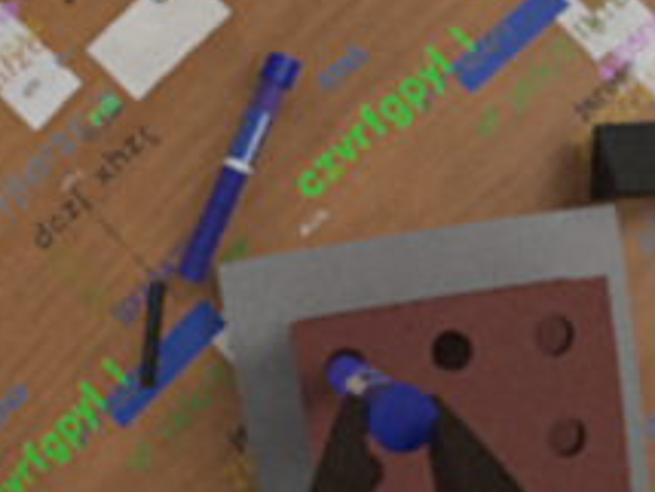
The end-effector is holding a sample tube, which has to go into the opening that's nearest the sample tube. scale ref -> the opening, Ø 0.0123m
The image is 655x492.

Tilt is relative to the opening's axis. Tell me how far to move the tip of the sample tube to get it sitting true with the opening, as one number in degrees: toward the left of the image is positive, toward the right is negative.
-6°

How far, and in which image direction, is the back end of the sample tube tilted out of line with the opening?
6° to the right

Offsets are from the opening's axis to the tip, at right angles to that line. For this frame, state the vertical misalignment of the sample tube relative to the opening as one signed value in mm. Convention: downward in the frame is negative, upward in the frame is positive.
-1.4 mm
